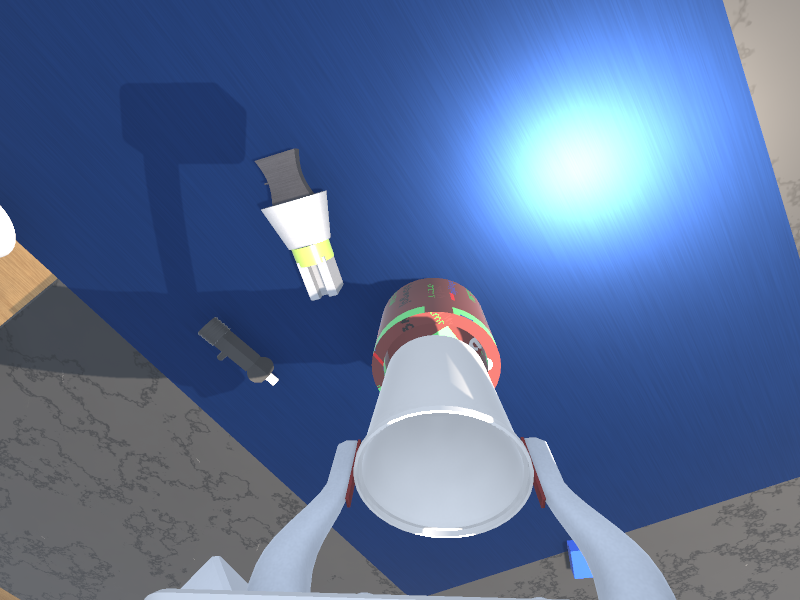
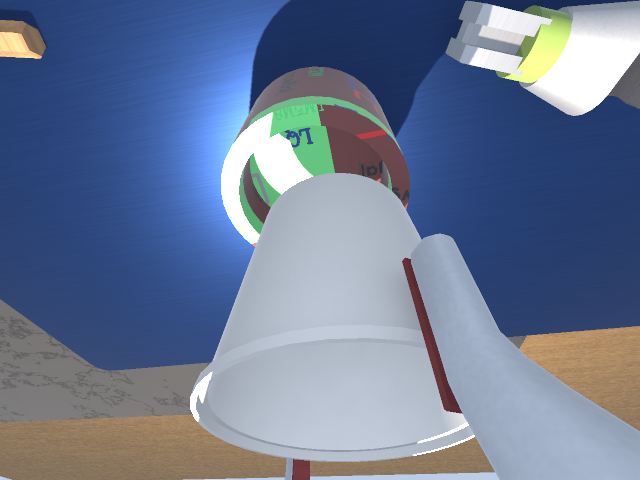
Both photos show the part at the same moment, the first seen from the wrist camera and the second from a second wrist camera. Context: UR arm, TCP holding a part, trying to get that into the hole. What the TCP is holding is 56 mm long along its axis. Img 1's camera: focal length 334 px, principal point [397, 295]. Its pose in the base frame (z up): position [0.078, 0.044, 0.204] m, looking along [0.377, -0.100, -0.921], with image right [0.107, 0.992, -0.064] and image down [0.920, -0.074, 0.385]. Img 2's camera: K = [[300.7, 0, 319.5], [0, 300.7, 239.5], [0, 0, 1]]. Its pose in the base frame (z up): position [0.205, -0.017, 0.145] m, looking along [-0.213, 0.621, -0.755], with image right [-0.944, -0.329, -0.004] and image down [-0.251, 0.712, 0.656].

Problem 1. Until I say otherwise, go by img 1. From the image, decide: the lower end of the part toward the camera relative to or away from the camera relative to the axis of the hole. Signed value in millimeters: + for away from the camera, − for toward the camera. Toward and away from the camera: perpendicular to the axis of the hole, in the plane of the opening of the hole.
-8
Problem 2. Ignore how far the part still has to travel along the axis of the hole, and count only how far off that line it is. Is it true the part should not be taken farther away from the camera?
No
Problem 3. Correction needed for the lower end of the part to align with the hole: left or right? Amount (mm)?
0 mm
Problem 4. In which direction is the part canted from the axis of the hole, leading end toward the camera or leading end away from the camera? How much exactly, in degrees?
0.0°
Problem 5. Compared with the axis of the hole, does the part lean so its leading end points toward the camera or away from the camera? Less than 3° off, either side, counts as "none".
none
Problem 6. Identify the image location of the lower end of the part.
[435, 378]
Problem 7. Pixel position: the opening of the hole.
[435, 369]
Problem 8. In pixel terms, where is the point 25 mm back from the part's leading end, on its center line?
[437, 415]
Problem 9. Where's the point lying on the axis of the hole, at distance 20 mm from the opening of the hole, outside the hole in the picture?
[437, 393]
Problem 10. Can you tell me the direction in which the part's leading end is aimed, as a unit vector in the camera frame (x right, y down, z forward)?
[0.07, -0.39, 0.92]
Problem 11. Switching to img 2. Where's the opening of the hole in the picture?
[315, 201]
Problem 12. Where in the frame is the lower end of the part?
[336, 237]
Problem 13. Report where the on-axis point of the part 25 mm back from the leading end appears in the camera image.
[339, 296]
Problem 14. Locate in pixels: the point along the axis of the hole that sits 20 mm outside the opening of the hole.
[314, 235]
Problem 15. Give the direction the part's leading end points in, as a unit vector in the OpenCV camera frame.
[0.00, -0.65, 0.76]
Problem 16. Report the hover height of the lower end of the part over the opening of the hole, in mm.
18 mm
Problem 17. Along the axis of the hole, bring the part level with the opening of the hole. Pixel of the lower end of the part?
[334, 206]
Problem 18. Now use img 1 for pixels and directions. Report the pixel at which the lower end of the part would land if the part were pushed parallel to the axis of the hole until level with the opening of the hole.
[434, 357]
